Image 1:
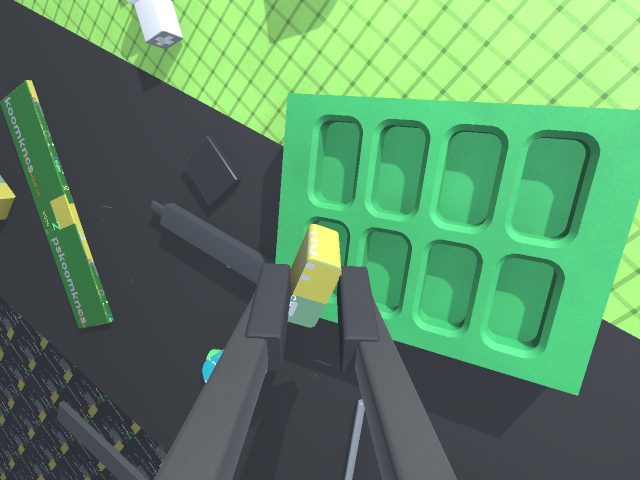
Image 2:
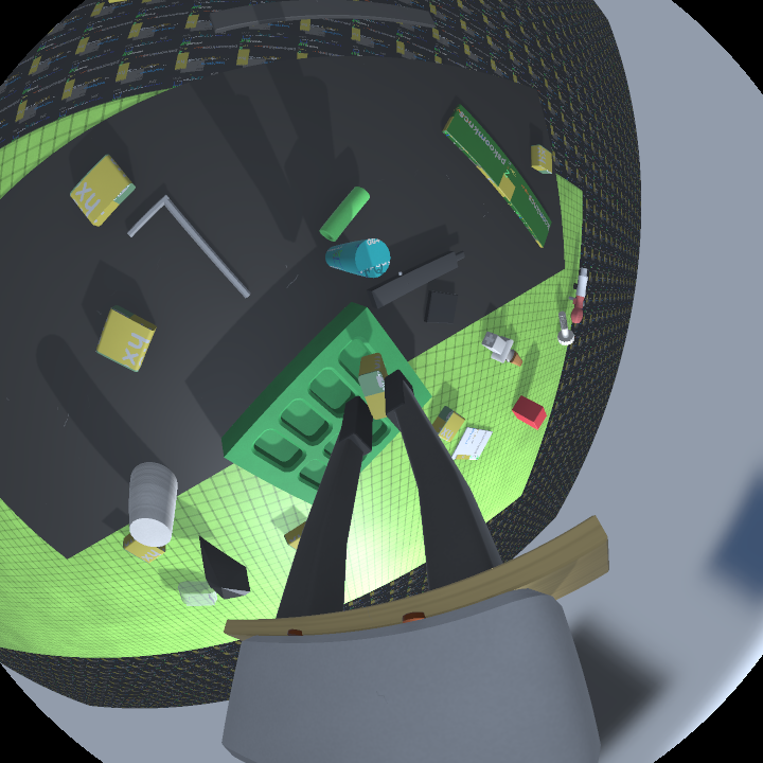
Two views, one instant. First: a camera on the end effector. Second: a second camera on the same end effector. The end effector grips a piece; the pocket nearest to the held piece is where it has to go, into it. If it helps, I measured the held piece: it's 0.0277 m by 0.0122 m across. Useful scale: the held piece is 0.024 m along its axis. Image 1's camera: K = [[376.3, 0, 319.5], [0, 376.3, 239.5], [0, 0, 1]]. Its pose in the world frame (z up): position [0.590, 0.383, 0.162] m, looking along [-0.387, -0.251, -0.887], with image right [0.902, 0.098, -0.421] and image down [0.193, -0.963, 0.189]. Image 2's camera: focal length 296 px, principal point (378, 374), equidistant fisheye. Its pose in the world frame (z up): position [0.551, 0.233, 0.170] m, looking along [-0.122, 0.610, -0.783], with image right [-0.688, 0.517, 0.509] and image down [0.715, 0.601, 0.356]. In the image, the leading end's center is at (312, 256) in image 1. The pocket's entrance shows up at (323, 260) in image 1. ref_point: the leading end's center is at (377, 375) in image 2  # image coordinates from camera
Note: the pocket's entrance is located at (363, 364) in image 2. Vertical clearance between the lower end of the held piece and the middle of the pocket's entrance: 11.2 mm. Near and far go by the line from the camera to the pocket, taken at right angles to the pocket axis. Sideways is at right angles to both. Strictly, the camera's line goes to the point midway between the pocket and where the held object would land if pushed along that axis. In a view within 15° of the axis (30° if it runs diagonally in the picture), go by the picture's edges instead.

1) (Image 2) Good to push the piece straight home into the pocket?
No. Swing the piece's tail end 21° toward the top of the picture and 23° further from the camera, pivoting on its leading end. Turn it 19° anticlockwise, as seen from its tail end. Move the piece 4.6 mm nearer to the camera. Then slide it straight in.

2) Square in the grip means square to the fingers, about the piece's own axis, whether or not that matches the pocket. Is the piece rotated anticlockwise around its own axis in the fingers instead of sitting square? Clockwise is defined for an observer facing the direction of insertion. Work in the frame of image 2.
No

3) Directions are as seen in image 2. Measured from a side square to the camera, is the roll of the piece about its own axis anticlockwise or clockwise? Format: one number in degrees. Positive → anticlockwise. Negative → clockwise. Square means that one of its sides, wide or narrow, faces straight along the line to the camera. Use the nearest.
18
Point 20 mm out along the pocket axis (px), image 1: (301, 273)
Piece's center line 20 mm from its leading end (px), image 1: (311, 287)
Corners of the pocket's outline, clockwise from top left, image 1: (308, 219), (346, 226), (338, 301), (302, 291)
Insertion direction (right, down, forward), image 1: [0.42, -0.19, 0.89]
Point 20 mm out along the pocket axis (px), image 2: (380, 376)
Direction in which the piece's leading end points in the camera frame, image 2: [0.00, -0.44, 0.90]
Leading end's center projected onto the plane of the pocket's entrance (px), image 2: (367, 368)
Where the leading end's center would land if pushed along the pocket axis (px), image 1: (324, 250)

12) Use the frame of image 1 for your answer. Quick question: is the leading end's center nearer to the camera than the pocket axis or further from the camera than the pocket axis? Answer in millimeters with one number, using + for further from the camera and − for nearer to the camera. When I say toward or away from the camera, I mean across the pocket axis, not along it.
-2.8

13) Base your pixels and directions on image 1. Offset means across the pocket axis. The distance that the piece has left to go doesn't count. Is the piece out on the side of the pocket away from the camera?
No
